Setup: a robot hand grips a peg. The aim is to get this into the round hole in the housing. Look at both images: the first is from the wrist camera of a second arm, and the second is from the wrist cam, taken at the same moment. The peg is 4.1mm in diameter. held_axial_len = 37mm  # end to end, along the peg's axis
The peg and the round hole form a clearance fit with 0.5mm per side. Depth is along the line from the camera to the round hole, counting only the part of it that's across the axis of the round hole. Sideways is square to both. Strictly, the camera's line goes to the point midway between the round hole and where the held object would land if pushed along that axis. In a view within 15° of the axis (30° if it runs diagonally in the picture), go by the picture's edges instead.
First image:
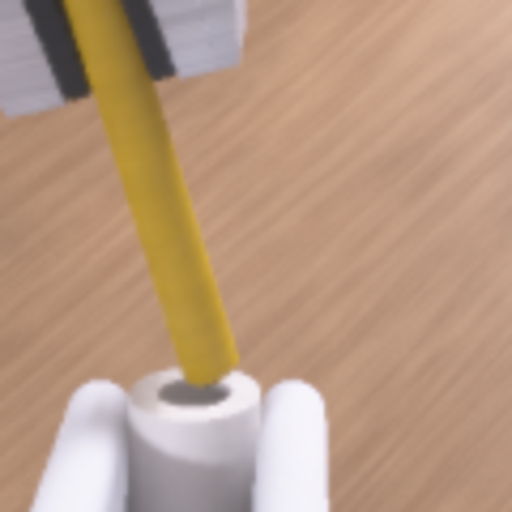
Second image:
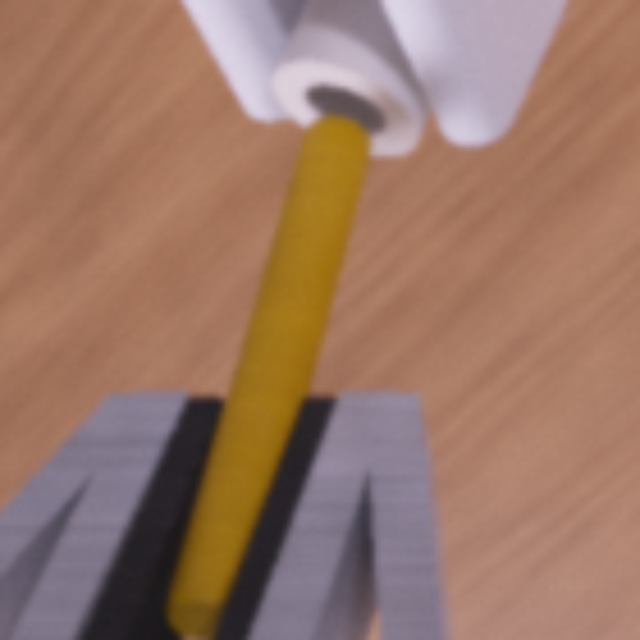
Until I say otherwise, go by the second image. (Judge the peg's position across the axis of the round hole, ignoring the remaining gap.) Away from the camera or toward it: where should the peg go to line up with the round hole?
Toward it

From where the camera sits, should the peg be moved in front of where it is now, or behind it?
in front

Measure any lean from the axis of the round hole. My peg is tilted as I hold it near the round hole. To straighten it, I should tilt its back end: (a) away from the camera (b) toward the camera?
a

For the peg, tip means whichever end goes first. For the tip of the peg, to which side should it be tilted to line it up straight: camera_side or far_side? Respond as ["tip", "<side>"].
["tip", "camera_side"]

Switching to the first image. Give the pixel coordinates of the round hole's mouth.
(194, 392)

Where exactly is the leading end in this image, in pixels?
(211, 369)

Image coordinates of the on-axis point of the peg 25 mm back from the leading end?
(110, 43)

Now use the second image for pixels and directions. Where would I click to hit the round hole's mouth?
(345, 110)

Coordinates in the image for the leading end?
(338, 138)

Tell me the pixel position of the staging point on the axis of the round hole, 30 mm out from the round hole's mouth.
(150, 555)

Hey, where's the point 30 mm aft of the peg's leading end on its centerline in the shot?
(235, 517)

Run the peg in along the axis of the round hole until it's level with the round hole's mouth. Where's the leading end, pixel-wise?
(343, 128)

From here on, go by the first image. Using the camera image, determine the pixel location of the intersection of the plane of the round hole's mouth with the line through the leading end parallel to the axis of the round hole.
(211, 380)

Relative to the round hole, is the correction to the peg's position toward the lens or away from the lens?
Toward the lens

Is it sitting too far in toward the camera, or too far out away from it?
Too far out away from it
